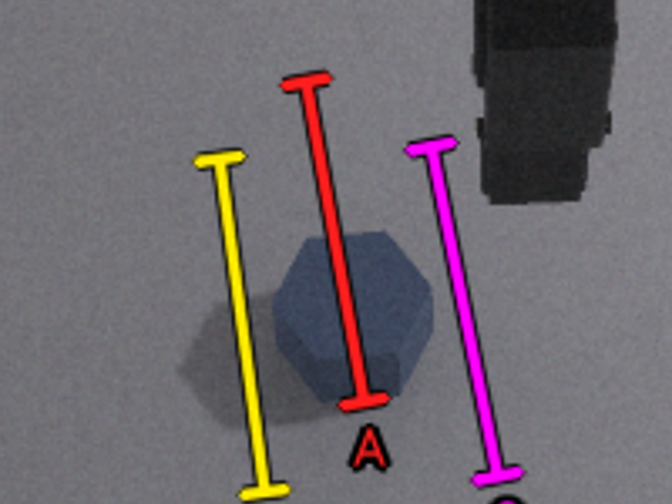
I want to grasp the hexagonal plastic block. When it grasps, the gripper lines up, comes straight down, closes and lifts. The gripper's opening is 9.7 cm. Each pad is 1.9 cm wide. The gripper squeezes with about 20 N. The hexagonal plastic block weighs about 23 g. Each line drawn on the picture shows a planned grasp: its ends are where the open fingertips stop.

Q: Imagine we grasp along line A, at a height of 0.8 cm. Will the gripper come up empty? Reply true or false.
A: false
